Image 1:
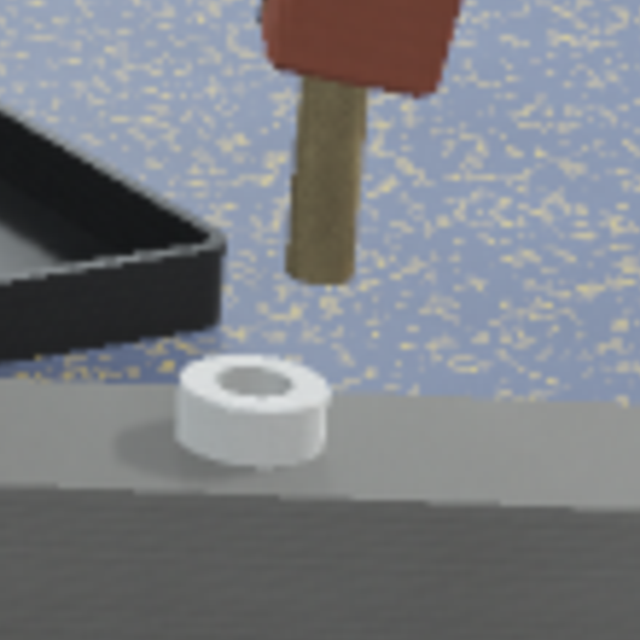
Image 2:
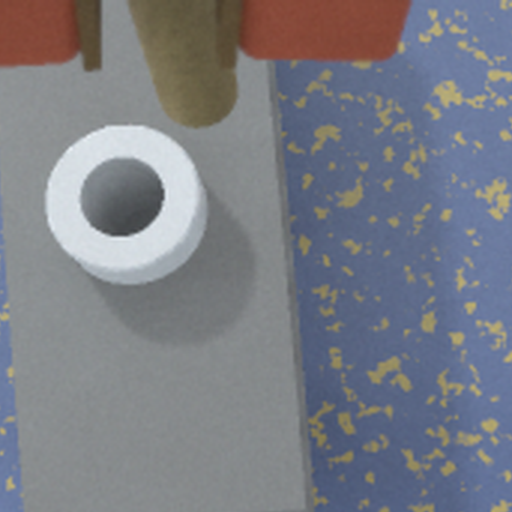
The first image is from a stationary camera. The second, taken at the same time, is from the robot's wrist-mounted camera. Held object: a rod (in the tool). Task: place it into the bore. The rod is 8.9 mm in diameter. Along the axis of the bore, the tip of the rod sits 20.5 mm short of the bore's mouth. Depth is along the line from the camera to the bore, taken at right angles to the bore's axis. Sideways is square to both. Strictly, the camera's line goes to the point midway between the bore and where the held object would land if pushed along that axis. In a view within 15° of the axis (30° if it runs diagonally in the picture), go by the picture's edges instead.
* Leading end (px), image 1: (319, 272)
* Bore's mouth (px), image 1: (254, 381)
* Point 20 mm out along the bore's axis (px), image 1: (265, 240)
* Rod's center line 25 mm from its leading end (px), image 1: (334, 92)
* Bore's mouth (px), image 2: (121, 196)
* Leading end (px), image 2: (198, 91)
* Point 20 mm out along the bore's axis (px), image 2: (90, 151)
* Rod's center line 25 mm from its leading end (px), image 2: (177, 7)
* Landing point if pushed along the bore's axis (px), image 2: (218, 144)
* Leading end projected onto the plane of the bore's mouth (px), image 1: (306, 419)

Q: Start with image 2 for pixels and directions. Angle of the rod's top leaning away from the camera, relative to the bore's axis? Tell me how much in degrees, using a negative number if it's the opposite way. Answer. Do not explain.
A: -1.2

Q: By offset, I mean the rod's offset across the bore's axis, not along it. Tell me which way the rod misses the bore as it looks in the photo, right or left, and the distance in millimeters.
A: Right, 13.7 millimeters

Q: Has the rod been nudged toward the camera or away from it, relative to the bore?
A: Away from it

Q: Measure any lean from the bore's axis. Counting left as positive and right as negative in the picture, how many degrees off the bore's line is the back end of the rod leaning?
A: -2.3°
